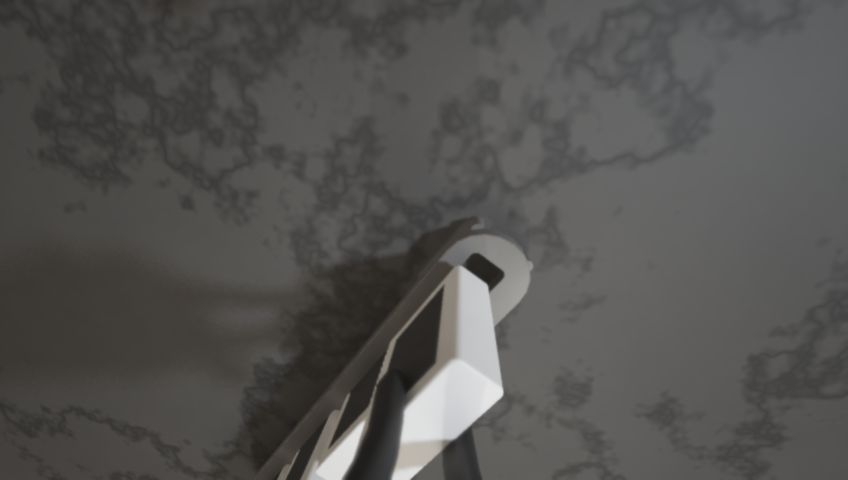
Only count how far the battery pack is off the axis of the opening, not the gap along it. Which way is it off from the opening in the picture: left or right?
Left

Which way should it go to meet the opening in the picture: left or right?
Right

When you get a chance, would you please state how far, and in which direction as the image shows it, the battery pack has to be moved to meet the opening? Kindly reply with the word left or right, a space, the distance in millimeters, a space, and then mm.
right 6.0 mm

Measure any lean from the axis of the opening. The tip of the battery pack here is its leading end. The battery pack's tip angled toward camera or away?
away

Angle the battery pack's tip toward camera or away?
toward

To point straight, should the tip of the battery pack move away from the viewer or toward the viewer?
toward

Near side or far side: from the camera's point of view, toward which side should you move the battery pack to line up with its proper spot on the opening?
Near side
